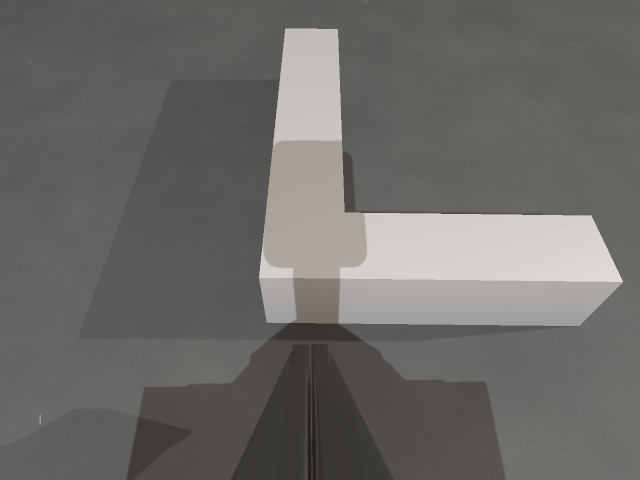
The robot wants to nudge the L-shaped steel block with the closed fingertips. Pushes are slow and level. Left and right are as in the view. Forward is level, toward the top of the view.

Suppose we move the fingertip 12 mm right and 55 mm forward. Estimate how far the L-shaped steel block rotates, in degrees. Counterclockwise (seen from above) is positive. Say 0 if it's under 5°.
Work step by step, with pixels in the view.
The push goes from (310, 370) to (343, 231).
In the view, it goes mostly up.
The center of mass is at (357, 187). Projected to the push's height, it's at (359, 168).
The push's line passes through the center of mass.
Pushing up, through the center of mass, slides it with almost no turn.
Answer: 0

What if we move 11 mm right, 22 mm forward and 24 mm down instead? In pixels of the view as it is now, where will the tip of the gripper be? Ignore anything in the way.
(341, 338)

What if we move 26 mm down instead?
(311, 399)

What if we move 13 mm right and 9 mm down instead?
(350, 381)
